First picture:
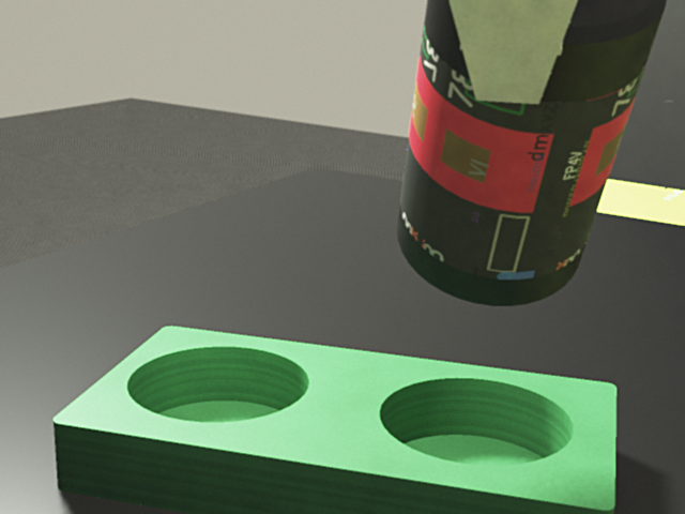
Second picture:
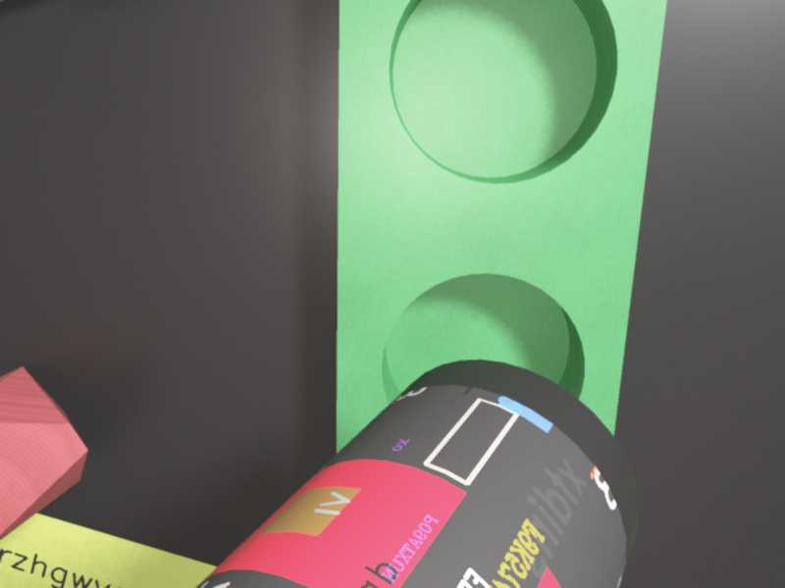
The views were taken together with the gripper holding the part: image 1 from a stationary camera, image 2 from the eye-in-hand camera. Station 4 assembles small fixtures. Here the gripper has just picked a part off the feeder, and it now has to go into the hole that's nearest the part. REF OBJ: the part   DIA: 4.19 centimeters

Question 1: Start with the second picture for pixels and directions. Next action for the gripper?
Swing the part's rear end 29 degrees right, pivoting on its leading end. Then slide it straight in.
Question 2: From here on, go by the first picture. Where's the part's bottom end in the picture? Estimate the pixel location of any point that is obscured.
(487, 242)
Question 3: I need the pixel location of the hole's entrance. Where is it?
(475, 417)
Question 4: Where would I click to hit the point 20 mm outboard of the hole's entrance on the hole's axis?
(481, 340)
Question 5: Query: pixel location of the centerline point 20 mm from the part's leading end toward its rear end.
(502, 177)
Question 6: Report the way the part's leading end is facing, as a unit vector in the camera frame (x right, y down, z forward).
[-0.06, 0.68, 0.73]
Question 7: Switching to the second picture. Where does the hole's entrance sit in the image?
(482, 371)
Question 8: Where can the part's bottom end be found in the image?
(507, 470)
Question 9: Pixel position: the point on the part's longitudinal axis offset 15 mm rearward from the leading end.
(469, 528)
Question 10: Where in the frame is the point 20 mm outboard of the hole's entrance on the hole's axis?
(491, 409)
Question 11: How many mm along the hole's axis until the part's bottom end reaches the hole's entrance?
44.1 mm
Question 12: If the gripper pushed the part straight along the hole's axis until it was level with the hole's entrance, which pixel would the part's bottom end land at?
(483, 370)
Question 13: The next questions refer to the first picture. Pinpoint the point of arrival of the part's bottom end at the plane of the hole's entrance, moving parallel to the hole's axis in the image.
(474, 417)
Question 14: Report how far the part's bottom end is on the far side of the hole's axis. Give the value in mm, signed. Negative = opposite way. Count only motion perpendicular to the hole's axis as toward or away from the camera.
0.3
